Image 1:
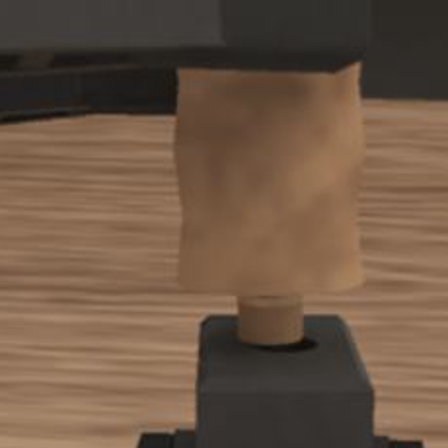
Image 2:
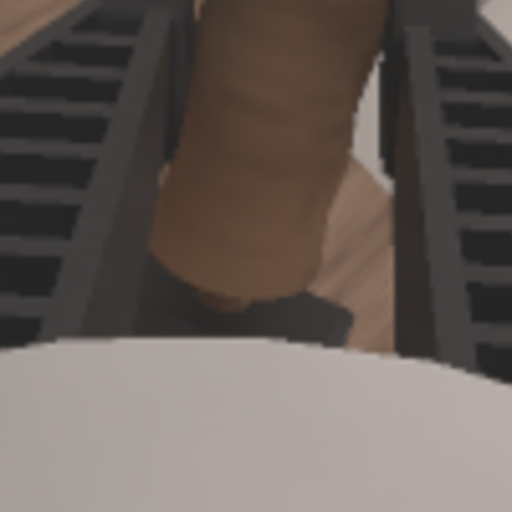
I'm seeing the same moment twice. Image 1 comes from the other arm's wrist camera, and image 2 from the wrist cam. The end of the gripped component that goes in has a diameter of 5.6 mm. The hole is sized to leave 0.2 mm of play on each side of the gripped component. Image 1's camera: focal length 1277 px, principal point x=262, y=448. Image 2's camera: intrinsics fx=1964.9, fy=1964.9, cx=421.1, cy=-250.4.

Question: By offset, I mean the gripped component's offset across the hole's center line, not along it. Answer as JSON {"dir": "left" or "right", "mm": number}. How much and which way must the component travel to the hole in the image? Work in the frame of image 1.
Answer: {"dir": "right", "mm": 1.2}
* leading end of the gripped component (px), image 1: x=270, y=338
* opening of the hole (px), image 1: x=283, y=344
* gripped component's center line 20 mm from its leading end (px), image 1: x=268, y=98
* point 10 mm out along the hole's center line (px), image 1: x=285, y=228
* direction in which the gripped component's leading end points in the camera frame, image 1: [0.01, 0.96, 0.28]
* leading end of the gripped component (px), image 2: x=221, y=293
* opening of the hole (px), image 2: x=221, y=291
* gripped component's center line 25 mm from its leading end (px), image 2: x=285, y=46
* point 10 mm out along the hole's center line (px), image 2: x=251, y=197
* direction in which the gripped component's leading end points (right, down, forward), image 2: [-0.25, 0.93, 0.28]
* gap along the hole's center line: 0.6 mm
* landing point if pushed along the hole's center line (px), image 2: x=219, y=299
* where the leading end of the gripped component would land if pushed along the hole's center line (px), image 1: x=270, y=344
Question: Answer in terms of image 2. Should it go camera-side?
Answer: No.
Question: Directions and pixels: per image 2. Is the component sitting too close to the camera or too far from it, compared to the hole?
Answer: Too close
